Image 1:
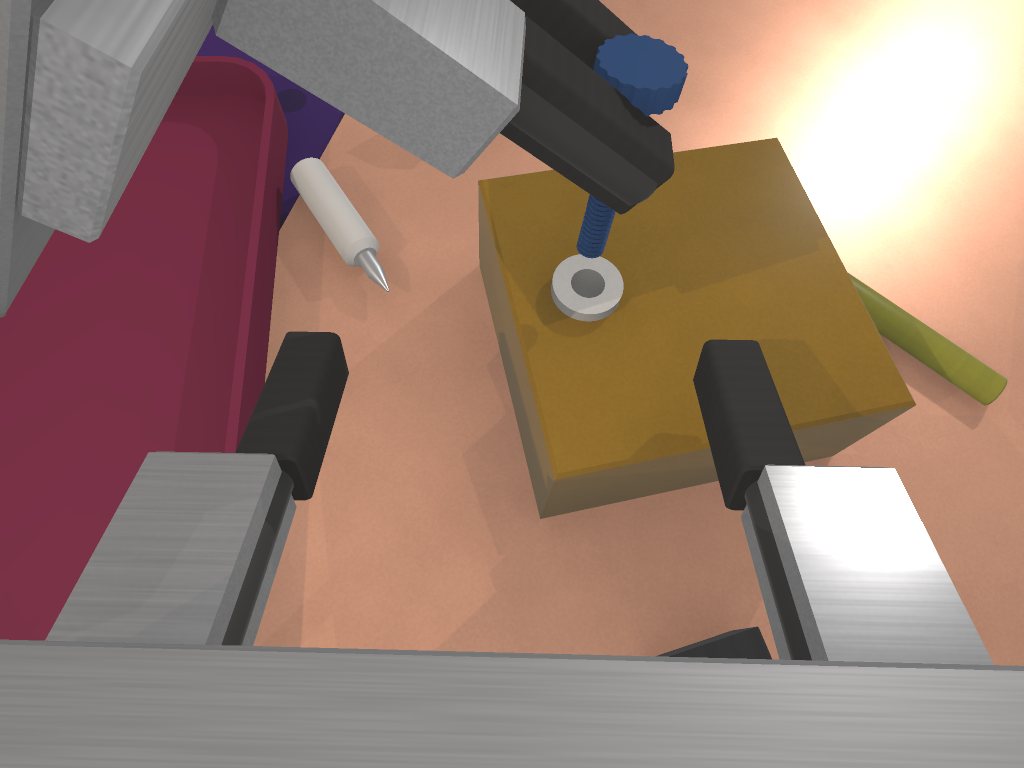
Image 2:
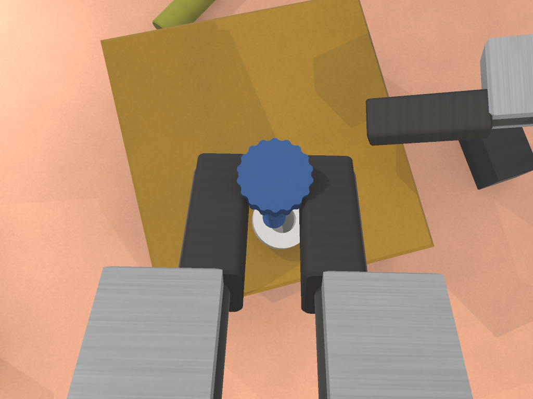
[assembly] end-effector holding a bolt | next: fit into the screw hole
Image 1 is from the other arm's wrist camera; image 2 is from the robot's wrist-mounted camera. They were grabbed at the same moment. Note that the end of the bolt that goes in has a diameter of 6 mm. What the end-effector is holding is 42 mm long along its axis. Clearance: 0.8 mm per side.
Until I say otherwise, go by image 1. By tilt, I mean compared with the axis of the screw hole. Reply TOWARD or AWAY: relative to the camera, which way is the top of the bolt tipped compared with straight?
AWAY

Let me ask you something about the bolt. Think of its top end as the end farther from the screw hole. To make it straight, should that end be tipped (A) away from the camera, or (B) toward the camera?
B

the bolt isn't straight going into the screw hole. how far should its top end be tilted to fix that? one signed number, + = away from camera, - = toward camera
-6.8°

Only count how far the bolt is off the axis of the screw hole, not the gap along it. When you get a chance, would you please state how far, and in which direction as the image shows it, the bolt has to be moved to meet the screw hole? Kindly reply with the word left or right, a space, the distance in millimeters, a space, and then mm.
right 1.5 mm

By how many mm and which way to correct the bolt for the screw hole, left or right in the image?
1.5 mm right

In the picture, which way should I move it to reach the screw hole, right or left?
right

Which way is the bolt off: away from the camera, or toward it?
away
